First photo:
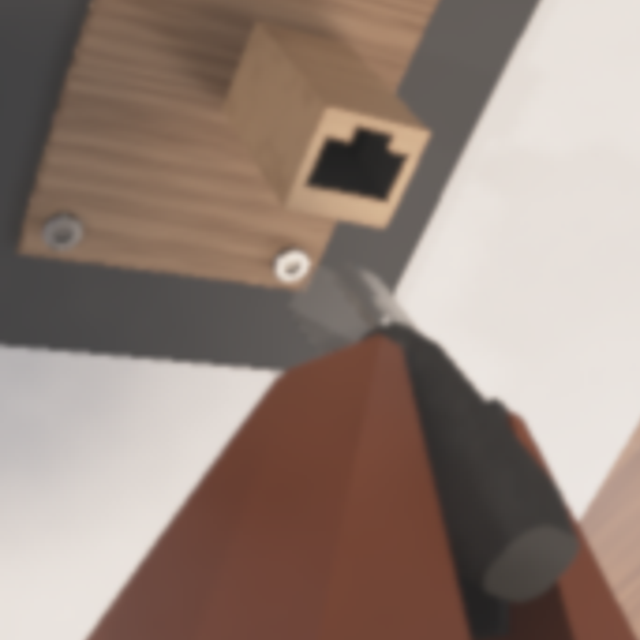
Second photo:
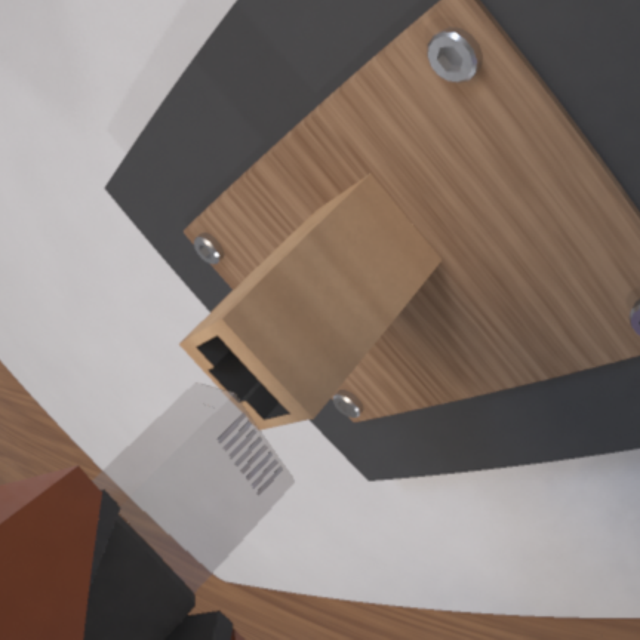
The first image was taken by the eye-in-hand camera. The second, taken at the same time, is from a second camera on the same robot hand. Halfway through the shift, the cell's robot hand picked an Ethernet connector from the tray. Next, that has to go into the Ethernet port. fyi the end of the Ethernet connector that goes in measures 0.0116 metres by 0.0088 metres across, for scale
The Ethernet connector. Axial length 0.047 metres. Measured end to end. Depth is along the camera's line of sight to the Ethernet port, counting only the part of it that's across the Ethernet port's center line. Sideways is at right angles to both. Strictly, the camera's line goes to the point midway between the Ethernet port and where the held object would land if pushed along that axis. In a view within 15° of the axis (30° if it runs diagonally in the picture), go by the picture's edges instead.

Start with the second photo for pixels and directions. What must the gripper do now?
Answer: Tilt the Ethernet connector's back end 2.8 degrees to the right and 2.3 degrees toward the viewer, pivoting on its tip. Turn it 19.9 degrees anticlockwise, as seen from its back end. Shift the Ethernet connector 4 mm to the left and 13 mm away from the viewer. Then slide it straight in.
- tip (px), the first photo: (334, 302)
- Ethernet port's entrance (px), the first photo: (357, 170)
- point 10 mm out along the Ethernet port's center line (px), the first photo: (387, 210)
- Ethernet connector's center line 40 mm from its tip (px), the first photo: (496, 516)
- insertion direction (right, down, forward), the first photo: [-0.41, -0.66, 0.63]
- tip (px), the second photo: (246, 431)
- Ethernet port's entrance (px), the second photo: (241, 379)
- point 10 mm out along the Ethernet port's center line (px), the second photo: (186, 440)
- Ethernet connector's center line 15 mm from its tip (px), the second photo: (137, 543)
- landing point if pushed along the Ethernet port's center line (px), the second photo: (303, 365)
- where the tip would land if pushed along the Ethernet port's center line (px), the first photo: (309, 261)
